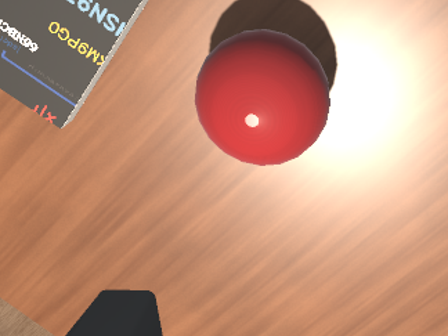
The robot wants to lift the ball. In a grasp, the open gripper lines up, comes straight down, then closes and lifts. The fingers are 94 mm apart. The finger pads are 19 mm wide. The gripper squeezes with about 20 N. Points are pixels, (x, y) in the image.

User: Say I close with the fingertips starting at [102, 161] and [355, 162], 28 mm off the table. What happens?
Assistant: A finger catches its edge, and pushes it aside.
